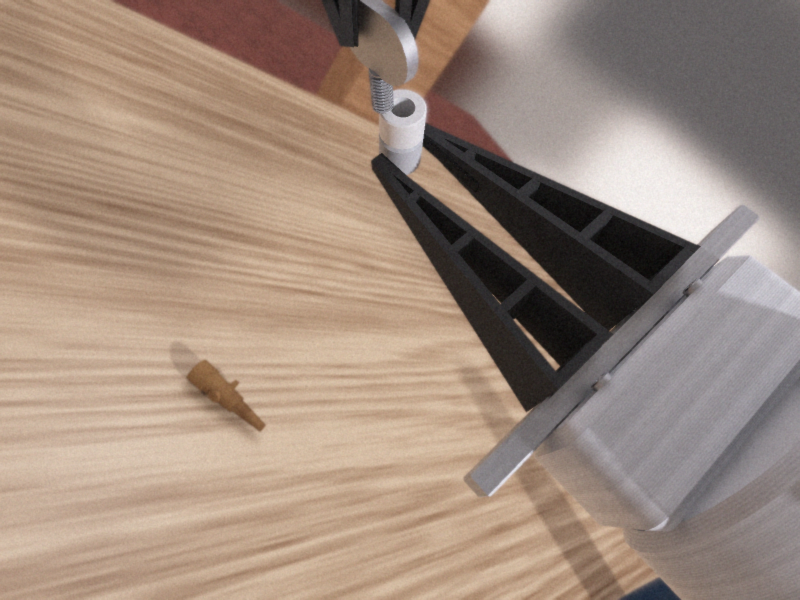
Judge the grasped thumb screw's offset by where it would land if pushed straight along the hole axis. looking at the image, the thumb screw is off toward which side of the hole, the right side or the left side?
the left side
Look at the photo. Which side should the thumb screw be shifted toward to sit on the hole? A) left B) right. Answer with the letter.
B
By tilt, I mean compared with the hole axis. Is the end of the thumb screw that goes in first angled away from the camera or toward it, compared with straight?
toward
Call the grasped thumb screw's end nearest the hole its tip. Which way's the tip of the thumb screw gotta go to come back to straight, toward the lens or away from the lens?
Away
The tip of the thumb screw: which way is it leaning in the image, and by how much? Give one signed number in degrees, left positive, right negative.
-4°
